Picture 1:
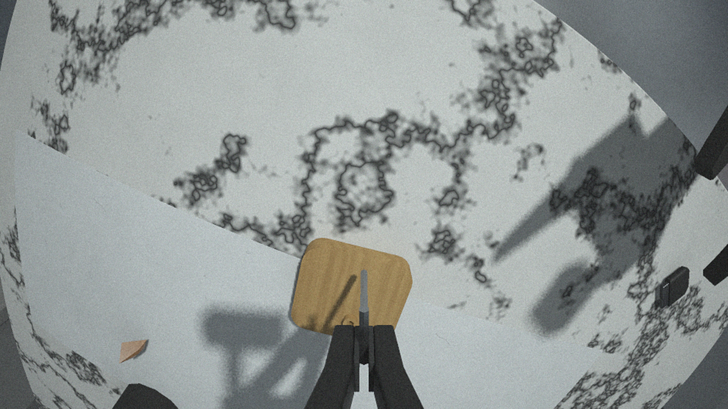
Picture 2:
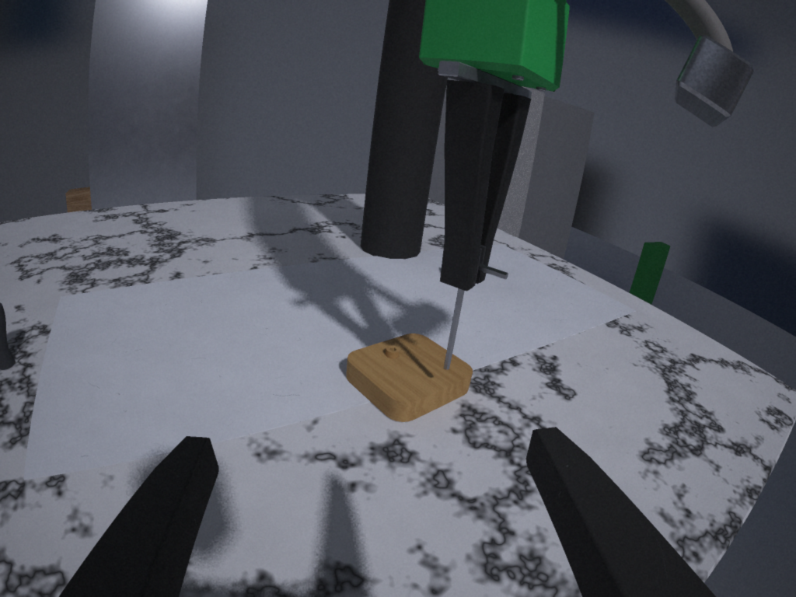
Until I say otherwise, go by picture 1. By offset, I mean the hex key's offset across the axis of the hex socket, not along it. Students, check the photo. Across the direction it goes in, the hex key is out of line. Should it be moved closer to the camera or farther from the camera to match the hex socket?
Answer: Farther
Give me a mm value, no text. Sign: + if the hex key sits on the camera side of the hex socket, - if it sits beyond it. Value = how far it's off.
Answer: 44.0
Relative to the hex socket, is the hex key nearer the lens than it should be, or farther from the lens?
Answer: Nearer
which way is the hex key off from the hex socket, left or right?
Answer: right
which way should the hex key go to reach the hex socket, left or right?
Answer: left
